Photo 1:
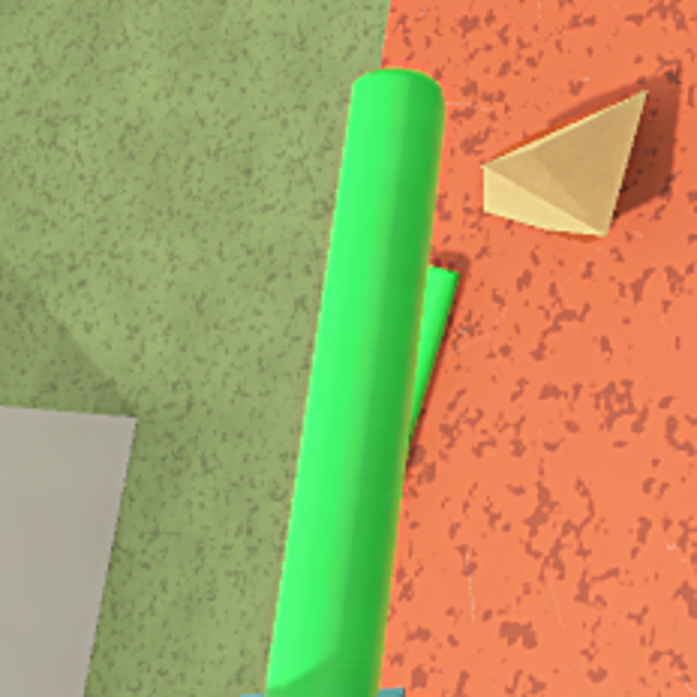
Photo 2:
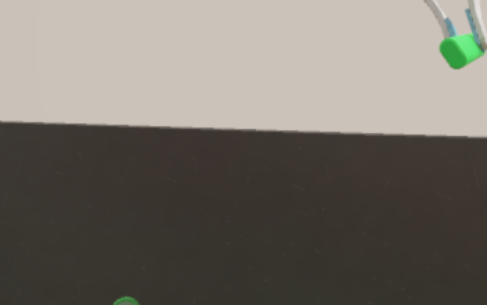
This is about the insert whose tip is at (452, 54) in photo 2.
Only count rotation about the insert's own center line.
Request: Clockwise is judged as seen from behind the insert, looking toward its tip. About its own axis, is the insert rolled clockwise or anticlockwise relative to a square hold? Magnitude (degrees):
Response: Clockwise, 12°
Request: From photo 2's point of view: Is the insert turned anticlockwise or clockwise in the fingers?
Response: Anticlockwise
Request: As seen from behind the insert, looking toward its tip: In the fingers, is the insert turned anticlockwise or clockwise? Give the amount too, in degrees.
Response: Clockwise, 12°
